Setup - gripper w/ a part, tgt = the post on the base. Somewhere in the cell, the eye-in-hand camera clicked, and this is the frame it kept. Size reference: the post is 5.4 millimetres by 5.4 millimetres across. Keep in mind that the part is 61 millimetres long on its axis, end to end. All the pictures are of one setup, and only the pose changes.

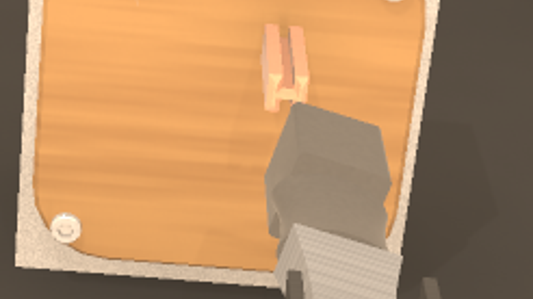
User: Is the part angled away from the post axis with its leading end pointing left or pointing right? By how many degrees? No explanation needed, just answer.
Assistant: 0 degrees
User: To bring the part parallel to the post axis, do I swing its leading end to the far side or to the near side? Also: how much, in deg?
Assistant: 0 degrees
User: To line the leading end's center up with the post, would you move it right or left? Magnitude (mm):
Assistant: left, 3.6 mm
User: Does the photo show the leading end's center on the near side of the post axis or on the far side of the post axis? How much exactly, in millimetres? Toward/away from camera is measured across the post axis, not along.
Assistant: near side, 0.7 mm
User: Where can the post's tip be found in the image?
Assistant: (287, 97)
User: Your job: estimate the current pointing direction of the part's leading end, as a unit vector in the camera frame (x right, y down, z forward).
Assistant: [0.01, -0.46, 0.89]

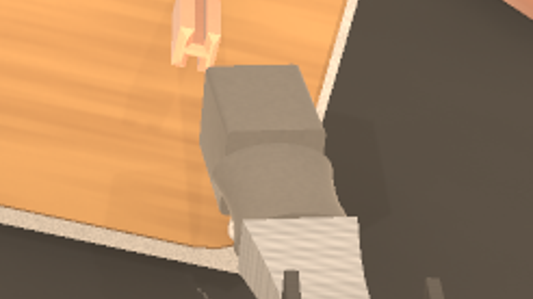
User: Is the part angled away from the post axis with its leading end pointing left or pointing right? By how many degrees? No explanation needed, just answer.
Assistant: left, 9 degrees
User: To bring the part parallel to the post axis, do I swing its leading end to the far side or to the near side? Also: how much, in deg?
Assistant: far side, 9 degrees
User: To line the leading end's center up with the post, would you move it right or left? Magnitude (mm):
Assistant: left, 6.4 mm
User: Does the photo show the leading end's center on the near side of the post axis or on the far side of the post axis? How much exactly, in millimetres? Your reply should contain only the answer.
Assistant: far side, 2.2 mm
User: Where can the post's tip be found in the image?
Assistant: (196, 53)
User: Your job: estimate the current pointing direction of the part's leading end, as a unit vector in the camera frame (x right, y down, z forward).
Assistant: [-0.15, -0.57, 0.81]

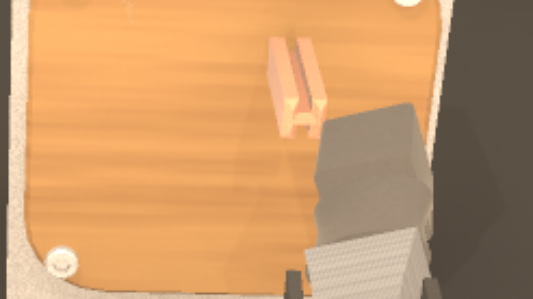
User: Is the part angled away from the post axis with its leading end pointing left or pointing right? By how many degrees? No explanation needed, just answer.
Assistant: right, 10 degrees
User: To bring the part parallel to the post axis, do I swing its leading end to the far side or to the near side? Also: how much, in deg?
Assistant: near side, 5 degrees
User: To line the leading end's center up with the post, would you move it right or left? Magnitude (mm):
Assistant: left, 7.8 mm
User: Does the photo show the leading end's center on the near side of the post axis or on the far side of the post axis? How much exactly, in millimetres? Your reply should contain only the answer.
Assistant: far side, 6.1 mm
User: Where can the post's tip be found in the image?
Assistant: (304, 122)
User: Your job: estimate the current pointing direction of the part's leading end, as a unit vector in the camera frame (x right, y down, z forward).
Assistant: [0.14, -0.46, 0.88]

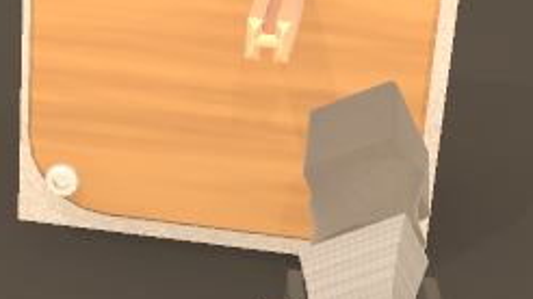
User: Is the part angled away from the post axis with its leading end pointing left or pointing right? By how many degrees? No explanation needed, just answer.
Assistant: left, 3 degrees
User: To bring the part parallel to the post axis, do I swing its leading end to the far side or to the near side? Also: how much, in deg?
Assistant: far side, 2 degrees
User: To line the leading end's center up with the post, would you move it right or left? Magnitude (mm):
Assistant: left, 14.9 mm
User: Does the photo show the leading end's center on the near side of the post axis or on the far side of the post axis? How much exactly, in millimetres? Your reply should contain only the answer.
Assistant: far side, 8.2 mm
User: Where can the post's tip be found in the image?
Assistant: (266, 44)
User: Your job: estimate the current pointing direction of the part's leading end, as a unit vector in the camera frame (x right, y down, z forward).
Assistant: [0.11, -0.51, 0.85]

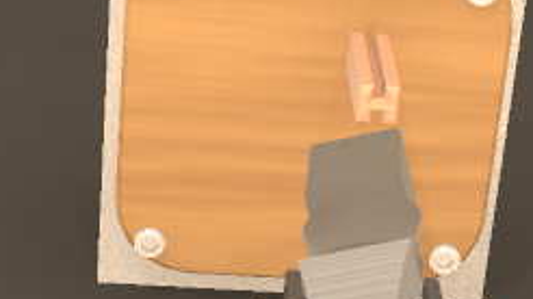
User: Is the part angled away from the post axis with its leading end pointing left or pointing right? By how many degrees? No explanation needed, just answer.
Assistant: right, 4 degrees
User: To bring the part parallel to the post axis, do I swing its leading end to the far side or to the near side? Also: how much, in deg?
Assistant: near side, 5 degrees
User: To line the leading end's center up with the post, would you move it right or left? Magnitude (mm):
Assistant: right, 3.5 mm
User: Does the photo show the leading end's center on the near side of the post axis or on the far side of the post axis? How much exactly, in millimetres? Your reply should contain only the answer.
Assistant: far side, 1.5 mm
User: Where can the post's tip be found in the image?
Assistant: (378, 107)
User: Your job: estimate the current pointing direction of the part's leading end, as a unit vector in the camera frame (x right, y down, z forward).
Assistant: [0.11, -0.40, 0.91]

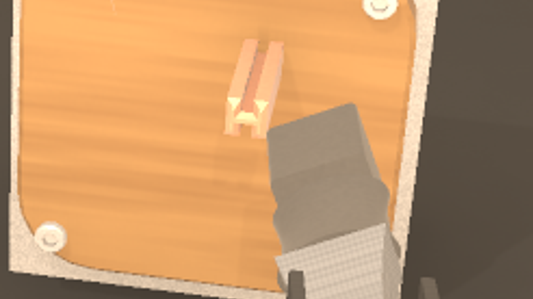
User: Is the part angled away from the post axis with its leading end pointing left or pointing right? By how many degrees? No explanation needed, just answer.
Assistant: left, 8 degrees
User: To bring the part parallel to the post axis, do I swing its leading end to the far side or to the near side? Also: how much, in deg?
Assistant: near side, 4 degrees
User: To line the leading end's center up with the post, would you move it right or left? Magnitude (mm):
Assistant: left, 10.7 mm
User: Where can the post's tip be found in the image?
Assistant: (245, 121)
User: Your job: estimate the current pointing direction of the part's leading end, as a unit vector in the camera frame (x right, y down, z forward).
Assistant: [0.02, -0.46, 0.89]

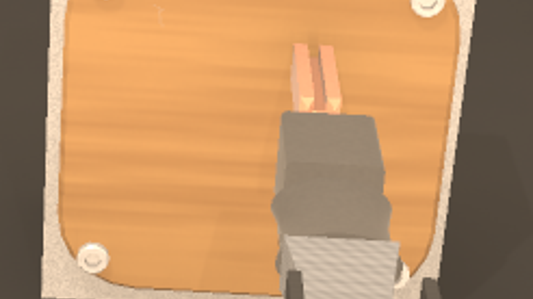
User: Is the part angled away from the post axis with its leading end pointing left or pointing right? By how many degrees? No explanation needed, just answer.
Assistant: 0 degrees
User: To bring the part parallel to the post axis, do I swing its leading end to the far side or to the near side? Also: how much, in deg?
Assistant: 0 degrees
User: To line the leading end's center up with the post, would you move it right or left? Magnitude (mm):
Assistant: 0.0 mm
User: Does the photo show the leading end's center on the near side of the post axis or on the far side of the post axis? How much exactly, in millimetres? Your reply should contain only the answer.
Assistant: 0.0 mm
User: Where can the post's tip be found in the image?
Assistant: (319, 120)
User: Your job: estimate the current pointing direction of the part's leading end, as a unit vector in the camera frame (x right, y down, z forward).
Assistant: [0.02, -0.46, 0.89]

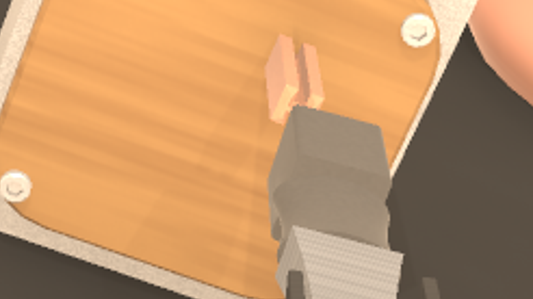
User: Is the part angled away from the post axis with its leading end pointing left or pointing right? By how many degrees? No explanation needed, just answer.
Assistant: right, 1 degree
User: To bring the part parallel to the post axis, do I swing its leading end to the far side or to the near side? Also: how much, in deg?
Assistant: far side, 1 degree
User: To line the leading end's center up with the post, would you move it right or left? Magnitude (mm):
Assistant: left, 2.5 mm
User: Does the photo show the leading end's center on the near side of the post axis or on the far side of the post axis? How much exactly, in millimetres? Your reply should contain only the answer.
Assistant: far side, 1.4 mm
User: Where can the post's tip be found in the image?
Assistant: (297, 112)
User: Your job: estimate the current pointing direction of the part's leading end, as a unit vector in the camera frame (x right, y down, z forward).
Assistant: [0.02, -0.46, 0.89]
